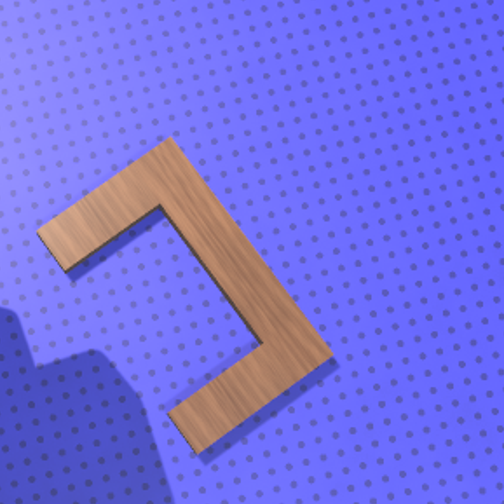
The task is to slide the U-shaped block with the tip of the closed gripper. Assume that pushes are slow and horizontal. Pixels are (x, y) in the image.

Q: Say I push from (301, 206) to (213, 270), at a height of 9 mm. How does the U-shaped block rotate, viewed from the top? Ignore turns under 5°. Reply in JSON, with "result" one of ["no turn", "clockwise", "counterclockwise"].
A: {"result": "no turn"}
